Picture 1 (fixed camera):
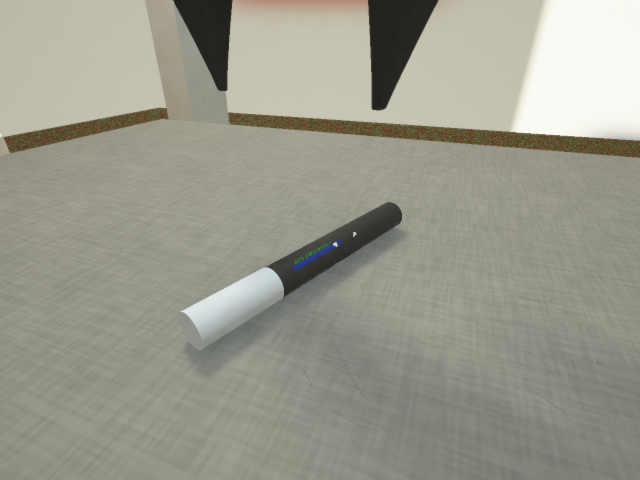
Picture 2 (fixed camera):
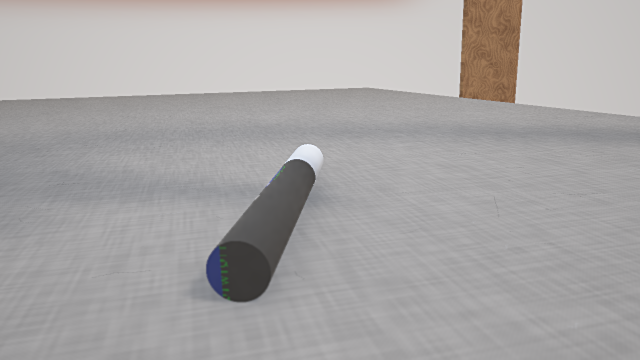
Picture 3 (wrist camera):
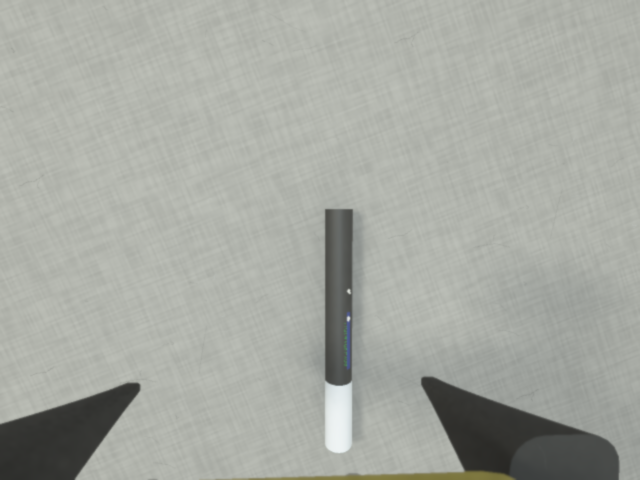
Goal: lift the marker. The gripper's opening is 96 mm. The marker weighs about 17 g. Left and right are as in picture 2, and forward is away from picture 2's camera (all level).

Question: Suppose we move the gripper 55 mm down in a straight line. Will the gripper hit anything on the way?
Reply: No
